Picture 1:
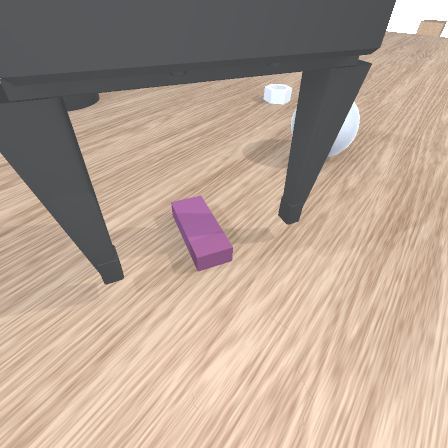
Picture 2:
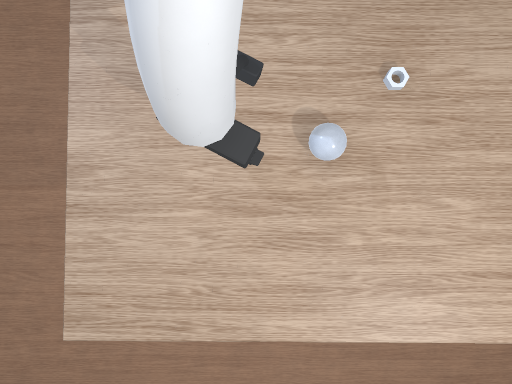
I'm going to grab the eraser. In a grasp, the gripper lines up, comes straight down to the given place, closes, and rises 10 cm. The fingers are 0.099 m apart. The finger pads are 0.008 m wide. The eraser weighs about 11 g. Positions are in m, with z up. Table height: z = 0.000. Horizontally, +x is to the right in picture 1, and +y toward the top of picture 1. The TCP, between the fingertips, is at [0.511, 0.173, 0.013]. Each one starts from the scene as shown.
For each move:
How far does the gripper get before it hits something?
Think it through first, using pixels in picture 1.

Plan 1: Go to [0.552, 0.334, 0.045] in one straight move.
Path of the gripper's tip: [210, 243] to [259, 96]
Height above the table: 0.013 m to 0.045 m
After 0.097 m, a finger hits the ball at [301, 128].
Answer: About 0.097 m

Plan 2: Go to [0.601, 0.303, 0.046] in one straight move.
Path of the gripper's tip: [210, 243] to [321, 108]
Height above the table: 0.013 m to 0.046 m
After 0.100 m, a finger hits the ball at [343, 132].
Answer: About 0.100 m

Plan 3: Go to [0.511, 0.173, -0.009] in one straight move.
Path of the gripper's tip: [210, 243] to [210, 267]
Height above the table: 0.013 m to -0.009 m
After 0.013 m, a finger hits the table at [109, 285].
Answer: About 0.013 m
